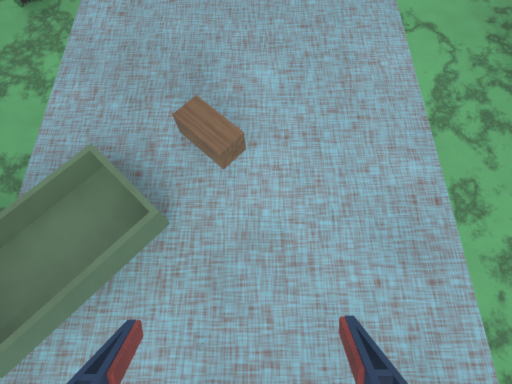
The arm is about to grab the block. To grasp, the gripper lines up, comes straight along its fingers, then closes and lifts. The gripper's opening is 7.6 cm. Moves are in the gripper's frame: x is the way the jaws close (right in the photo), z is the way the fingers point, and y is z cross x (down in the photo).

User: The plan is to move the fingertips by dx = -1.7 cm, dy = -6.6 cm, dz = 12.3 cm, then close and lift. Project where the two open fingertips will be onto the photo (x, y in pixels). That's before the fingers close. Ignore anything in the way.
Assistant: (168, 128) and (276, 124)

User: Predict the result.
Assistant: It's held firmly, and lifts cleanly.
